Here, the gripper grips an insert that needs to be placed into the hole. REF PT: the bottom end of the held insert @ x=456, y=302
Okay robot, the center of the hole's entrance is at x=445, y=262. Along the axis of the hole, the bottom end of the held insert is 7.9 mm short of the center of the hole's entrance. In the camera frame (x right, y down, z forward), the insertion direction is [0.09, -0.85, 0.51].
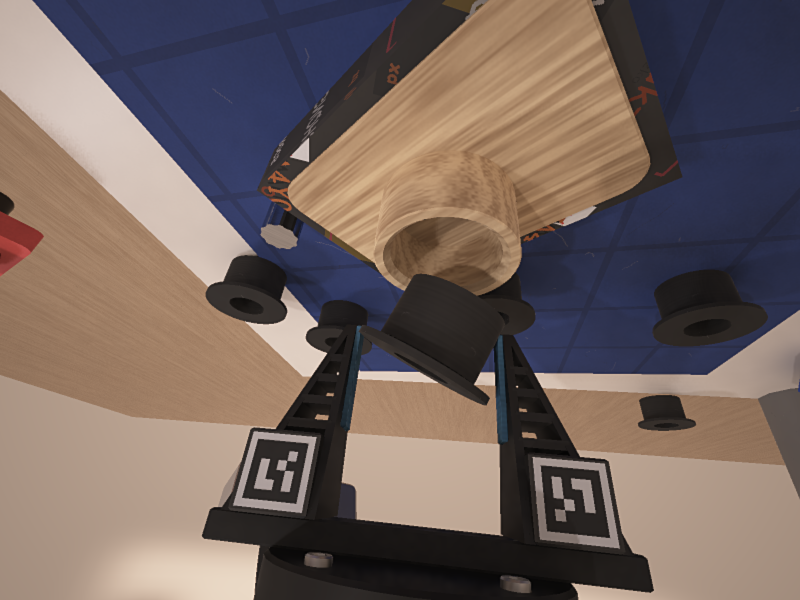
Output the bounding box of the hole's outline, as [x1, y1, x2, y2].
[390, 222, 502, 292]
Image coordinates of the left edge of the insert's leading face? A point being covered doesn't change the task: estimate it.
x=412, y=280
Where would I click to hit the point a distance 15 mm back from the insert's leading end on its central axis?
x=432, y=345
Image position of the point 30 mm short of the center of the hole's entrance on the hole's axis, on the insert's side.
x=442, y=357
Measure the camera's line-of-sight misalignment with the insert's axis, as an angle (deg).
74°
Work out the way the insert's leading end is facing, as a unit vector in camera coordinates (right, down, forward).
[0.50, -0.84, 0.20]
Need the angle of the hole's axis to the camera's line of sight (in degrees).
52°
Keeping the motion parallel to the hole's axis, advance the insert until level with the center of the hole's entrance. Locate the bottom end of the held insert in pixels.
x=456, y=281
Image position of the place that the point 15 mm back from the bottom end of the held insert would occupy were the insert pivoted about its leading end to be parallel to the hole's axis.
x=456, y=347
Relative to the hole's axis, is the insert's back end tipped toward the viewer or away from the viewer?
away
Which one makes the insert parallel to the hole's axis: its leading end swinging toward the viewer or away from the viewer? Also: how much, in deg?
away, 14°
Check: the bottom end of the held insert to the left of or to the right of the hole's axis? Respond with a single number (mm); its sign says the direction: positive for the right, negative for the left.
3.7
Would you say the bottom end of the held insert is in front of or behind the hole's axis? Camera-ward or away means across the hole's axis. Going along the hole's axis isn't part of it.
behind
